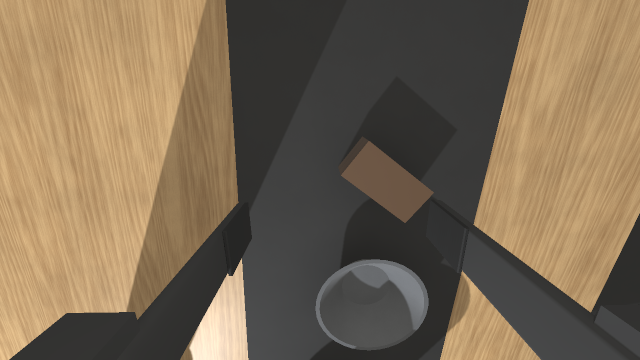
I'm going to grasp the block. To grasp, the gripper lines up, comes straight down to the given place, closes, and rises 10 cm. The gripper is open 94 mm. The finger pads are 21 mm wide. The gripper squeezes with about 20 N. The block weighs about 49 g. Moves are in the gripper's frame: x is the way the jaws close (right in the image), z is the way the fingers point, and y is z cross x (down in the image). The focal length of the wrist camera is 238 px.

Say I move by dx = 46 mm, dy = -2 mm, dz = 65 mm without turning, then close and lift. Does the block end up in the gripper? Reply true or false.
true

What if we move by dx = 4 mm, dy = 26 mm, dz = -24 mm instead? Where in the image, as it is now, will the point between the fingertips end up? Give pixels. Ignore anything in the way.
(352, 292)

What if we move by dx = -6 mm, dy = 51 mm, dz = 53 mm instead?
(325, 248)

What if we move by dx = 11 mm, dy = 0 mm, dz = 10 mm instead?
(357, 211)

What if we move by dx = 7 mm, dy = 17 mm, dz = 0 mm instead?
(350, 246)
